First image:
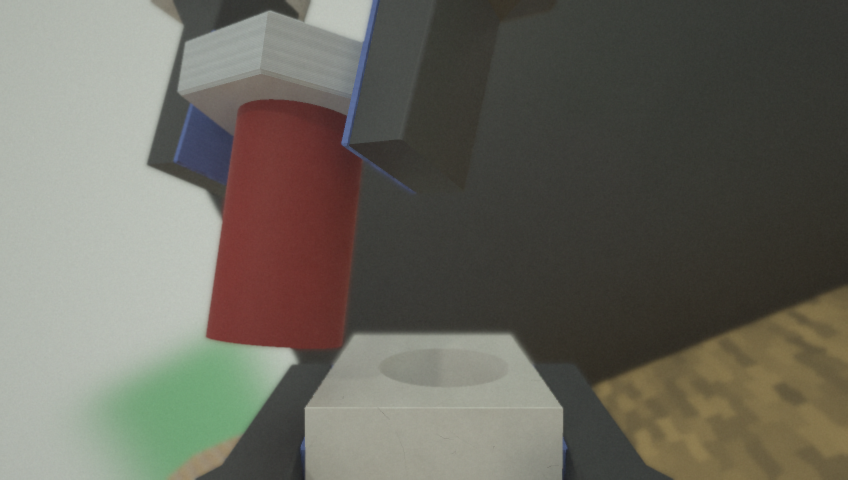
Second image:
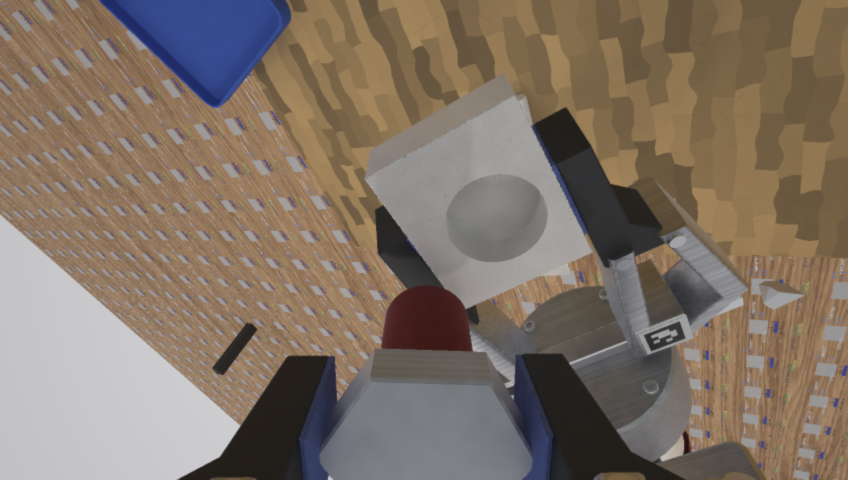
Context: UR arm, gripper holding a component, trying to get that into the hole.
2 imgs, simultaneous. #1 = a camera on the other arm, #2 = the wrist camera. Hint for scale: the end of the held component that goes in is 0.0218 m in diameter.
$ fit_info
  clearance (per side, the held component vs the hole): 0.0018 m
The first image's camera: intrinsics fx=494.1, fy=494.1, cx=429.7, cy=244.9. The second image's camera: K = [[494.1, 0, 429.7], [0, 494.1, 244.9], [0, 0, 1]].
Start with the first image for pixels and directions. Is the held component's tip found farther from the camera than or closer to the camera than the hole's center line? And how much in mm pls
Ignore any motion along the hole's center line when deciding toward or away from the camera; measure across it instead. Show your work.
The first image: tip at (276, 340), hole at (444, 365)
The second image: tip at (426, 322), hole at (496, 220)
Let g be the gap along the axis, d the offset away from the first image's camera, and s the offset to the right in the first image
s ≈ -29.7 mm
In the first image it looks 3.7 mm out along the axis: 0.96 g + 0.28 d + 0.04 s = 3.7
In the second image it looks 21.3 mm out along the axis: 0.53 g - 0.79 d - 0.31 s = 21.3
Solving: g = 8.0 mm, d = -9.9 mm
=> Closer, 9.9 mm
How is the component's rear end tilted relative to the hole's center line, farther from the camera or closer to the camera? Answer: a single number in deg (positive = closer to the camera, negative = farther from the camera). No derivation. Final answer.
-9
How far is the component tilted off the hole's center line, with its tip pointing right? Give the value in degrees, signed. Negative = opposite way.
-6
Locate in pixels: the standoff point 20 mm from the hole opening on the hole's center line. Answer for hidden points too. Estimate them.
(444, 262)
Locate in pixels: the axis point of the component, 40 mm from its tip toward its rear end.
(305, 110)
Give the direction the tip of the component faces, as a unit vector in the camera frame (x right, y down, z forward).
[-0.09, 0.99, -0.12]
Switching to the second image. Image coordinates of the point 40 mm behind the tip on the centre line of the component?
(426, 434)
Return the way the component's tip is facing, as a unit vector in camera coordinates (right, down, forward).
[-0.01, -0.38, 0.92]
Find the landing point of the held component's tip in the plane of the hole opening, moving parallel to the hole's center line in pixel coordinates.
(426, 301)
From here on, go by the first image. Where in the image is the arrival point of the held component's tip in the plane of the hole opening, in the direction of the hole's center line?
(277, 389)
